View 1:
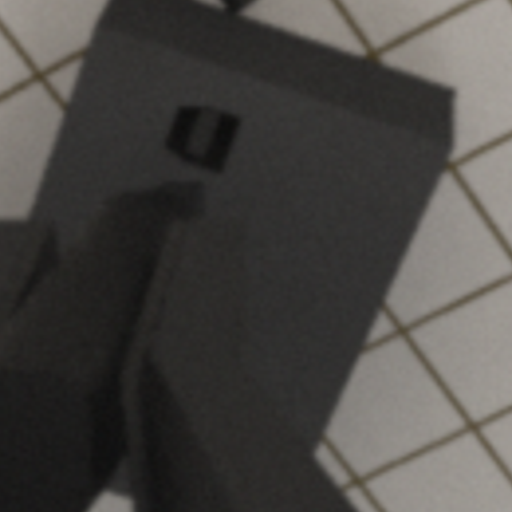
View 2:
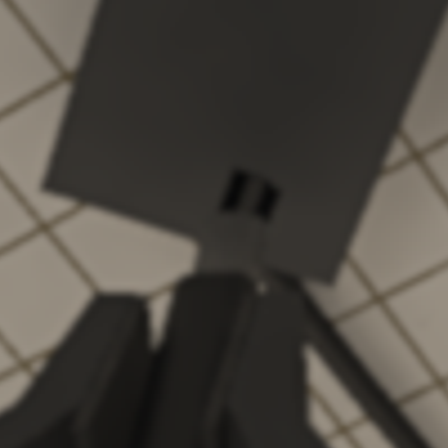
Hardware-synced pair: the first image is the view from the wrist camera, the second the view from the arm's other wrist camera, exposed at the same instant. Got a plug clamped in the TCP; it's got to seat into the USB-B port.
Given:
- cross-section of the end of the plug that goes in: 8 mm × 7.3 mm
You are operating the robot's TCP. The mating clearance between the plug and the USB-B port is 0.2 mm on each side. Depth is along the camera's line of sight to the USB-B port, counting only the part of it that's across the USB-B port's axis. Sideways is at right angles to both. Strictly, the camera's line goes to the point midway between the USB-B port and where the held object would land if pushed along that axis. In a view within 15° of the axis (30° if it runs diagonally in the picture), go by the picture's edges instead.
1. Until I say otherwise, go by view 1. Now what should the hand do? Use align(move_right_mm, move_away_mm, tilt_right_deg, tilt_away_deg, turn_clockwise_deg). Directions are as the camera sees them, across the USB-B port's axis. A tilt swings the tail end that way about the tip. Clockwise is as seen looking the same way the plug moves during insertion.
align(0.2, -2.7, 5, 15, 22)
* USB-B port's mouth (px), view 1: (201, 136)
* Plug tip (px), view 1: (173, 216)
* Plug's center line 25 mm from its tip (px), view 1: (114, 311)
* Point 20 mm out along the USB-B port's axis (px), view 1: (167, 240)
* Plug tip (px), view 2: (238, 231)
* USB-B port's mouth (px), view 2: (250, 199)
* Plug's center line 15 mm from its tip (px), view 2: (217, 326)
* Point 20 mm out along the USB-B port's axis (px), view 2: (219, 282)
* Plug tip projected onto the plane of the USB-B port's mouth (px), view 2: (256, 184)
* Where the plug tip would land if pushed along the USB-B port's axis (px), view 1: (194, 154)
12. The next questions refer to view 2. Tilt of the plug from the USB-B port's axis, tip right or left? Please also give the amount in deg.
6° left
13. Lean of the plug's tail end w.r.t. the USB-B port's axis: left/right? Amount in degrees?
6° right
